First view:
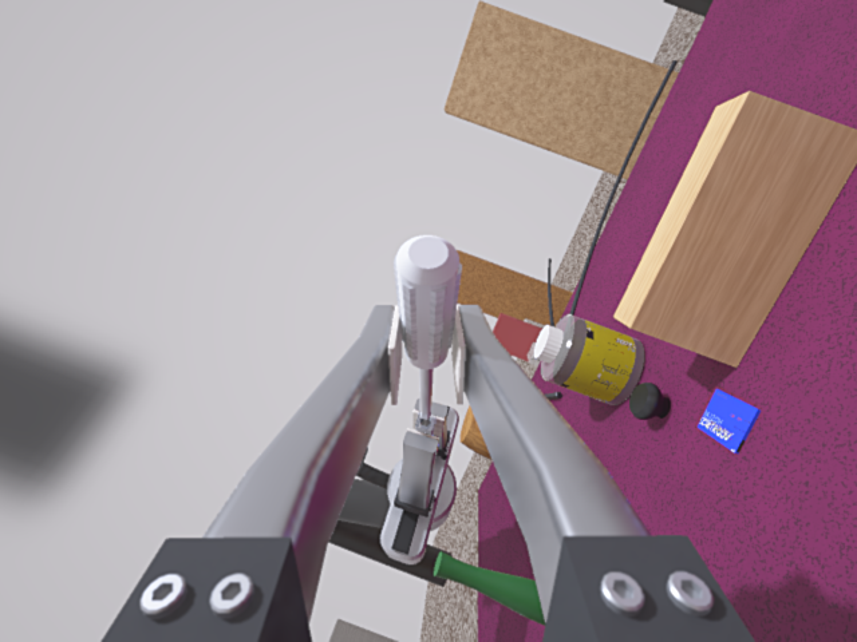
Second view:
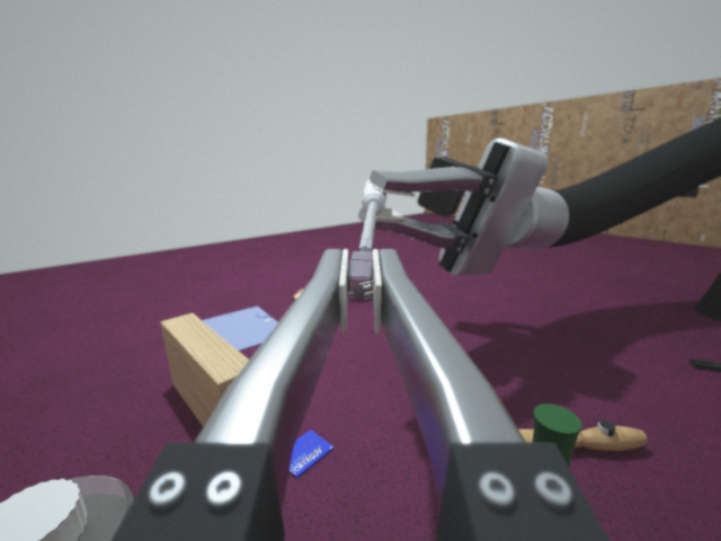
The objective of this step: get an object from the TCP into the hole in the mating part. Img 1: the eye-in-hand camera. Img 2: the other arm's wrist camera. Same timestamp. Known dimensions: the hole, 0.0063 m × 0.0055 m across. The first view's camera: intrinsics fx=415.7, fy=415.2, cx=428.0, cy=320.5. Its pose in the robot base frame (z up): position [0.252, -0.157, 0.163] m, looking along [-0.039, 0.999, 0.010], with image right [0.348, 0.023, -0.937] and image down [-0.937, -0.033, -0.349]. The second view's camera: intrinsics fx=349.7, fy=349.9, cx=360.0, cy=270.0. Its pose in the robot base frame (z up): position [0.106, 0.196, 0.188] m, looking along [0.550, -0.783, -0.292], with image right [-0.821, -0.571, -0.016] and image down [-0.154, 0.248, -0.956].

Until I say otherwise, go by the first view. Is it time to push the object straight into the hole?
Yes. It's lined up and straight, so push it straight in.
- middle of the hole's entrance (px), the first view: (425, 421)
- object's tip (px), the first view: (425, 414)
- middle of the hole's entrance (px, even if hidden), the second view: (363, 262)
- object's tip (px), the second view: (365, 251)
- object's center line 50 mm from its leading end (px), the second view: (370, 218)
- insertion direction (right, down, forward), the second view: [-0.08, 0.44, -0.89]
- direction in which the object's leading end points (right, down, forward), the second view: [-0.08, 0.43, -0.90]
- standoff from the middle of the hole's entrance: 12.2 mm
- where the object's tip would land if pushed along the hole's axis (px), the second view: (363, 262)
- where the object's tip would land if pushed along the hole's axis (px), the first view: (425, 420)
